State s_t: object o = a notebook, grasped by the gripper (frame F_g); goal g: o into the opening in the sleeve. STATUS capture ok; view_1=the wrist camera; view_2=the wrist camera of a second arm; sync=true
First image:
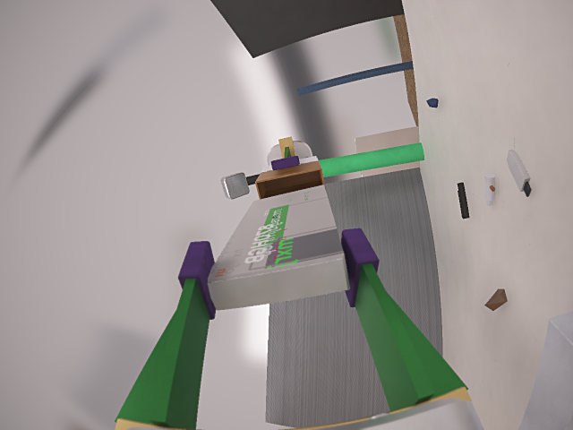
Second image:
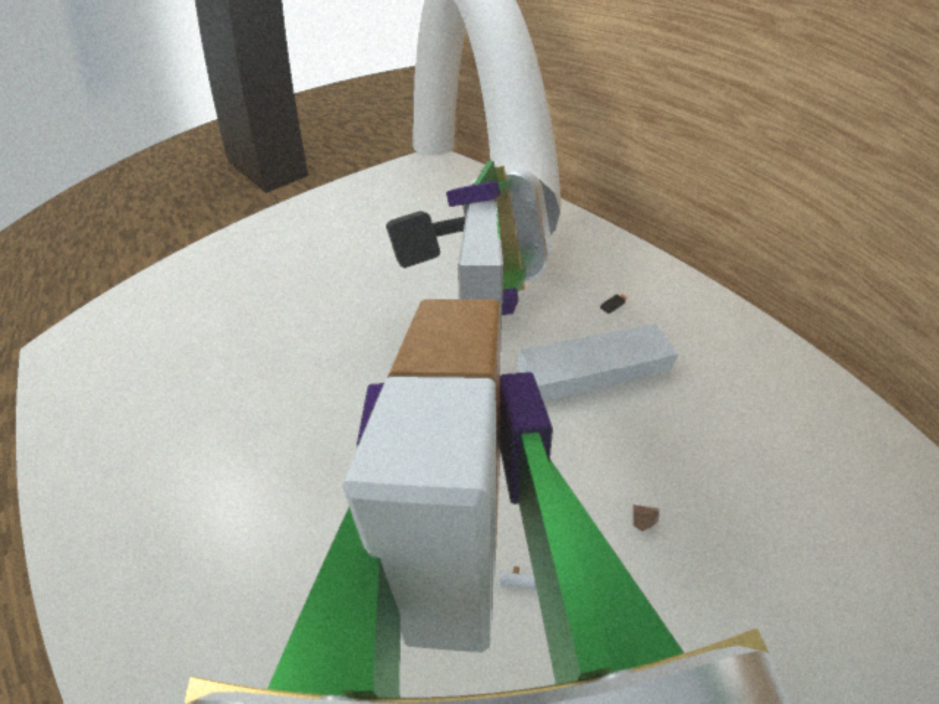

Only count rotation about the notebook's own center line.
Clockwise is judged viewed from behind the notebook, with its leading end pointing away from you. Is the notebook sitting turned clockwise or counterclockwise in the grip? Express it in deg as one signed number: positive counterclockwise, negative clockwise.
11

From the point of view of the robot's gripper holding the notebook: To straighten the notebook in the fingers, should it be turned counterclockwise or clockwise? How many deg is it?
Clockwise, 11°

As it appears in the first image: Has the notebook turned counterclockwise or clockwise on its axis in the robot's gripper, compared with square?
Counterclockwise
